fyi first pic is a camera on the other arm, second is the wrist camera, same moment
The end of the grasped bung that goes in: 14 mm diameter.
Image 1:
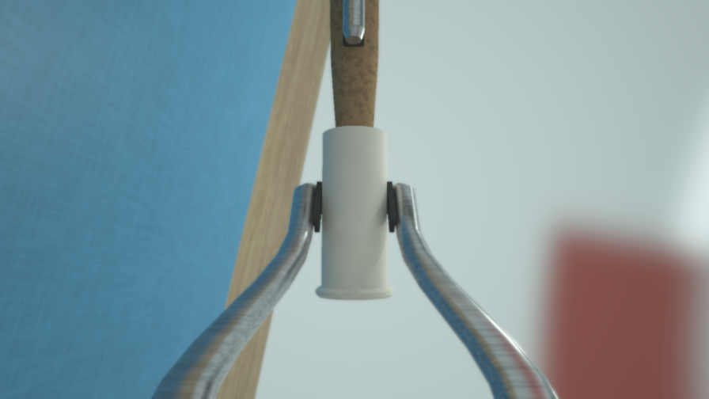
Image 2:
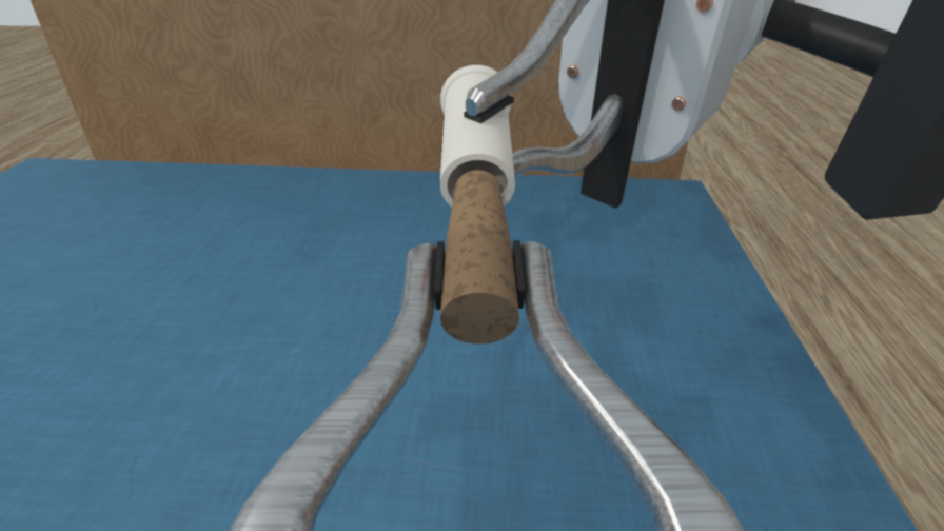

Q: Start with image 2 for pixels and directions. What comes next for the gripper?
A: It's lined up and straight, so guide it straight in.
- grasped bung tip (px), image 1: (354, 131)
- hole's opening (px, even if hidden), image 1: (354, 135)
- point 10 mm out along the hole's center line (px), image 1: (354, 101)
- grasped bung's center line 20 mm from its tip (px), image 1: (354, 64)
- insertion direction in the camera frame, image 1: [0.00, 0.99, -0.13]
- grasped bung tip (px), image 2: (477, 188)
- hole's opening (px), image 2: (477, 185)
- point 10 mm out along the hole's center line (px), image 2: (478, 211)
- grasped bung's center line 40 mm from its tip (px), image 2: (479, 314)
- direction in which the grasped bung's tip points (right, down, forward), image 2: [0.00, -0.69, 0.72]
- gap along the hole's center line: 0.0012 m
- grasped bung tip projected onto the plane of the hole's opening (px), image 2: (477, 185)
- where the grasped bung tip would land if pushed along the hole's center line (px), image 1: (354, 135)
